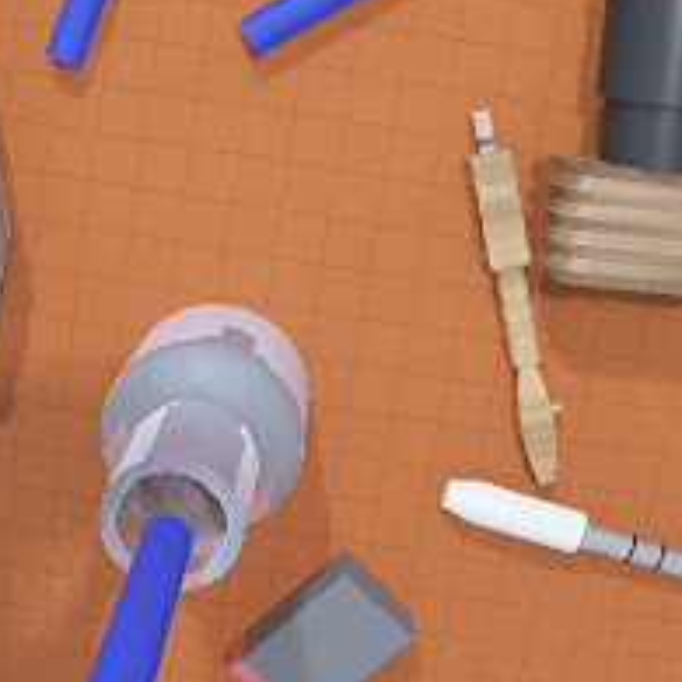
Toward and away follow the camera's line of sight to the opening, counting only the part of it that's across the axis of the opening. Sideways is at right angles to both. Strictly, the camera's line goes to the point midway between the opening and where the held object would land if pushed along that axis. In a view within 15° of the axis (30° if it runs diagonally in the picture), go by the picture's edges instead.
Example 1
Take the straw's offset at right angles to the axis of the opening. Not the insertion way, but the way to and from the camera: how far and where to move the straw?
2 mm closer to the camera
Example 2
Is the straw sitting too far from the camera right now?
Yes
